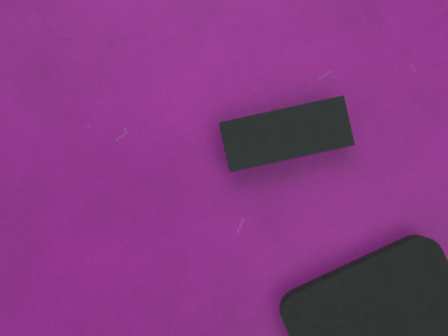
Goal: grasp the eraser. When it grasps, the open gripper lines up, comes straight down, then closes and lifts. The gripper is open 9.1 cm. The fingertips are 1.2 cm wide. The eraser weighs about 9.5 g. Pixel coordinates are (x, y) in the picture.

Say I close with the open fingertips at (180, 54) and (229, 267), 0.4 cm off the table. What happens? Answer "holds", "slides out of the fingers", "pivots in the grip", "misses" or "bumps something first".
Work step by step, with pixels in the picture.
Way in: clear.
Between the pads: nothing. They close 0.3 cm to the side of it.
Answer: misses
